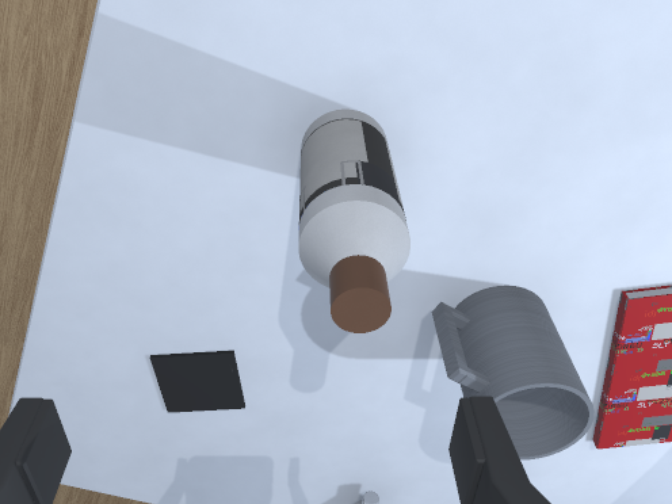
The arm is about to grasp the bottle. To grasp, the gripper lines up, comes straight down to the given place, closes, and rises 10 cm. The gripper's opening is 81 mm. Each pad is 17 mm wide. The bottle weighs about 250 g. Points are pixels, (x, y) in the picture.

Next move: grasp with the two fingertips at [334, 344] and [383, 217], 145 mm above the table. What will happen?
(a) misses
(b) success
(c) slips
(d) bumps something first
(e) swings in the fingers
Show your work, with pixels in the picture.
Way in: clear.
The fingers overlap it by 18 mm from their tips.
Width at the pads: 27 mm
Once gripped, the pads press on it head-on.
Weight: about 250 g
Center of mass: [349, 202], 1 mm horizontally from the middle of where it's gripped
The pads can hold that.
Answer: b
